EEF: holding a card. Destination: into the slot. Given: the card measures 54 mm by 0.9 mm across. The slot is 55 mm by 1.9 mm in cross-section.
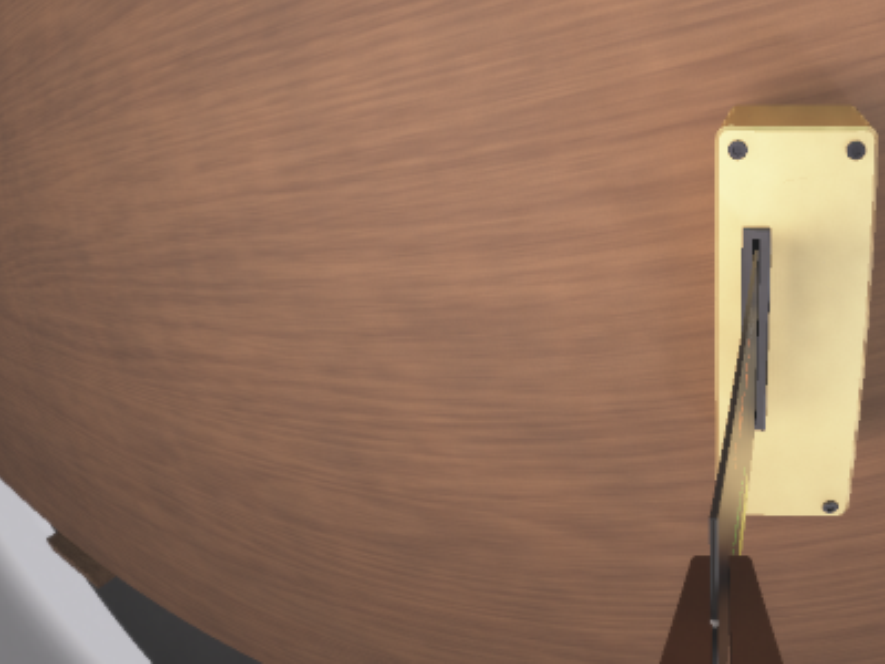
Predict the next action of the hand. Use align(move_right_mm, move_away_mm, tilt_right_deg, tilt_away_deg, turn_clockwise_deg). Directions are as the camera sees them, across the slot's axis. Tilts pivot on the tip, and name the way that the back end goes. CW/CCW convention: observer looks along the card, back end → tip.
align(-0.4, 0.0, 0, 0, 0)
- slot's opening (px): (754, 339)
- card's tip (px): (754, 350)
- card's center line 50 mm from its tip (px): (738, 484)
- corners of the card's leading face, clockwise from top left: (754, 255), (758, 255), (754, 431), (750, 431)
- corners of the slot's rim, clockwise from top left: (752, 240), (760, 240), (756, 423), (748, 423)
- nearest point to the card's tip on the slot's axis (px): (753, 350)
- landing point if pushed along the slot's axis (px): (755, 339)
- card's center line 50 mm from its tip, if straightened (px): (739, 483)
